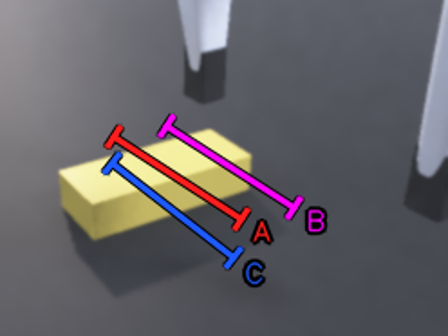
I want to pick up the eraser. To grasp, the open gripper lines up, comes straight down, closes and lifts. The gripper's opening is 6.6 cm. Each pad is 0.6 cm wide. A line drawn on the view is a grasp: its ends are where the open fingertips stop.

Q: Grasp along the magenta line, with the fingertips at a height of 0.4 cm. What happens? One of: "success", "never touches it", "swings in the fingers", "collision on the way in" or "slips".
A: success
